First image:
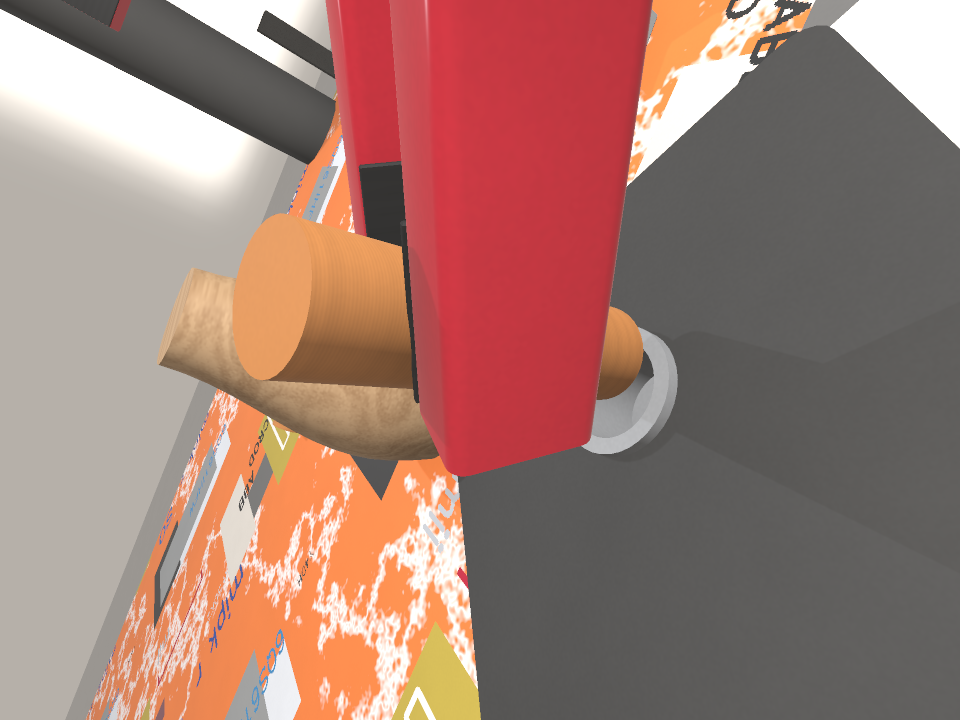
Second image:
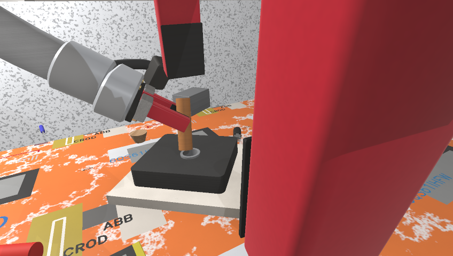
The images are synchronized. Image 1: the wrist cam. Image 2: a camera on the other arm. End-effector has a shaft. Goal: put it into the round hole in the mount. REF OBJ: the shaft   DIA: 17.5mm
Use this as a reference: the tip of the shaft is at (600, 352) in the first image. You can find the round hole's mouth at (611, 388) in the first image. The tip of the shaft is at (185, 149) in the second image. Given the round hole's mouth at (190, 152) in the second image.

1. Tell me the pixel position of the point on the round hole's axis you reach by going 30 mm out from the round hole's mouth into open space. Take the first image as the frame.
(491, 339)
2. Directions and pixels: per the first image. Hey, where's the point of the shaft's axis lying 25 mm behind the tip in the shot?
(513, 338)
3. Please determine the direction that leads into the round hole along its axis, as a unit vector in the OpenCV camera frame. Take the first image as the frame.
[0.78, 0.29, 0.55]
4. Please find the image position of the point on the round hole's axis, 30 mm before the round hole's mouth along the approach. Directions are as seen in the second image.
(187, 131)
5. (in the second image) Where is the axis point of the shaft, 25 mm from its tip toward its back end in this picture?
(184, 129)
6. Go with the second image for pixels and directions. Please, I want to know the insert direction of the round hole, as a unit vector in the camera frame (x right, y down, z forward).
[0.05, 0.92, 0.39]
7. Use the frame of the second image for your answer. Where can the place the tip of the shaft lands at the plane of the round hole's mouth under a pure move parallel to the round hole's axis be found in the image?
(186, 153)
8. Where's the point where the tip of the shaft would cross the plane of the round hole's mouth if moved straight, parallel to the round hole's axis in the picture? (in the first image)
(622, 362)
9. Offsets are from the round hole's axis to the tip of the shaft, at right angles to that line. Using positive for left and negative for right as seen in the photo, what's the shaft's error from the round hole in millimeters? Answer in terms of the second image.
+5 mm
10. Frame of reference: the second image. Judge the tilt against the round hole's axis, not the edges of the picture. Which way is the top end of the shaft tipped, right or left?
It's tipped right.
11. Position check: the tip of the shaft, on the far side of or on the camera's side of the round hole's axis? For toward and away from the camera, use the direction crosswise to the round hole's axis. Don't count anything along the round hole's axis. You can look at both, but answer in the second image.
Camera's side
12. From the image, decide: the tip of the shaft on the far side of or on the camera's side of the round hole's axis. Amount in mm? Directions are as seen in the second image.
2 mm to the camera's side
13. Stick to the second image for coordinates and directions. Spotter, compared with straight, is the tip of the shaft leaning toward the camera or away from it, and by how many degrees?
Toward the camera, 16°
